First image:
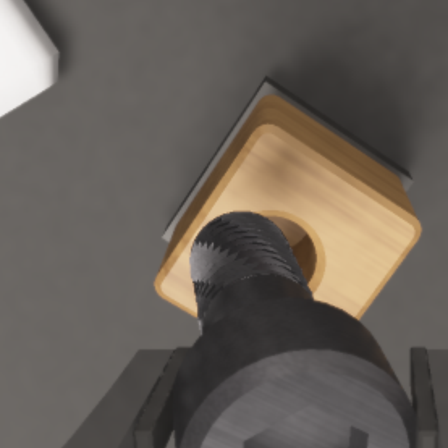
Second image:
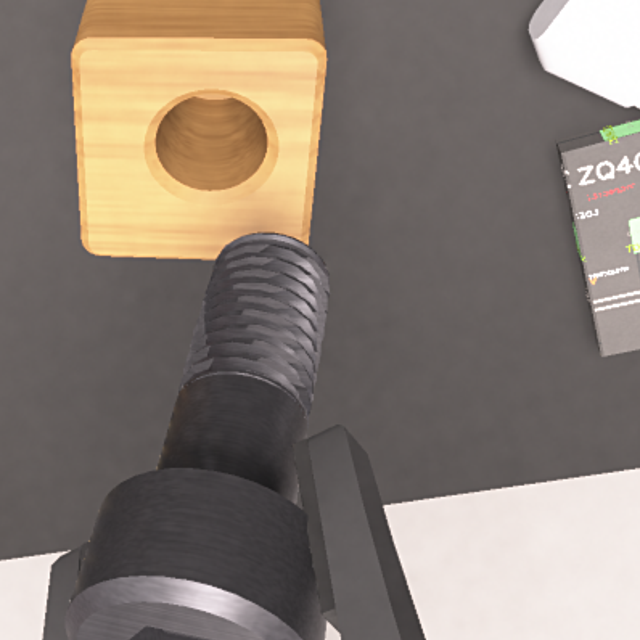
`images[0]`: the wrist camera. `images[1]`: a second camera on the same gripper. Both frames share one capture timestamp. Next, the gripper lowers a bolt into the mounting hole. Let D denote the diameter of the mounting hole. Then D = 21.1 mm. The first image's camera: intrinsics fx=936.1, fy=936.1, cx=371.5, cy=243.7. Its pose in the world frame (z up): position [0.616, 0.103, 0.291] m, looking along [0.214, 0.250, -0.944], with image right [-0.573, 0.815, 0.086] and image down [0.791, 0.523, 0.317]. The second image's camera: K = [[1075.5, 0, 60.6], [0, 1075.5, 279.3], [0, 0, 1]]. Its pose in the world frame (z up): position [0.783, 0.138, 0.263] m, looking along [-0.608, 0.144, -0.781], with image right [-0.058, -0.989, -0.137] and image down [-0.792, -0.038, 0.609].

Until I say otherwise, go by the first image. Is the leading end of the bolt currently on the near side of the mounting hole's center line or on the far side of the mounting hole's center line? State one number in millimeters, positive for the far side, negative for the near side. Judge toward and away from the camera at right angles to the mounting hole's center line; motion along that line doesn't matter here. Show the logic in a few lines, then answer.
The first image: tip at (239, 256), mounting hole at (271, 262)
The second image: tip at (271, 275), mounting hole at (210, 149)
Let g be the gap along the axis, d the offset away from the first image's camera, and s the offset to the right in the first image
s ≈ -6.7 mm
In the first image it looks -0.8 mm out along the axis: 0.34 g + 0.94 d + 0.04 s = -0.8
In the second image it looks 20.6 mm out along the axis: 0.51 g - 0.75 d + 0.42 s = 20.6
Solving: g = 29.4 mm, d = -11.2 mm
Final answer: -11.2
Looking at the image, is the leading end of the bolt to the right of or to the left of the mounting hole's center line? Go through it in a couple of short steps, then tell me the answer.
Tip at (239, 256), mounting hole at (271, 262)
Gap along the axis ≈ 29.5 mm
Pushed straight in, it lands at (245, 213)
Its miss has a component of 29.7 px left
Scale that way ≈ 4.43 px/mm
Offset = 29.7 / 4.43 = 6.7 mm
Final answer: left
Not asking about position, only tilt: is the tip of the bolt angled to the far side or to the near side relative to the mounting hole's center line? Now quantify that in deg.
near side, 1°
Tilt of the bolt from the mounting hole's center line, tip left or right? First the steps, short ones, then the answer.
Tip at (239, 256)
50 mm back along its center line: (277, 378)
If it were straight, that would be at (223, 370)
The difference has a component of 54.5 px right
At about 6.89 px/mm, that's 54.5 / 6.89 = 7.9 mm
Its rear end leans asin(7.9 / 50) = 9° that way, so its tip points left
Final answer: left
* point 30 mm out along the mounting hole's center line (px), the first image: (268, 312)
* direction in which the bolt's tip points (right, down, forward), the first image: [-0.24, -0.35, 0.91]
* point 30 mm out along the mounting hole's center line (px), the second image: (205, 242)
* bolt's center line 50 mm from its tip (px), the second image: (219, 512)
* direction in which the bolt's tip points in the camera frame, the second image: [0.28, -0.64, 0.72]
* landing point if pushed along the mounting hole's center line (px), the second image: (269, 181)
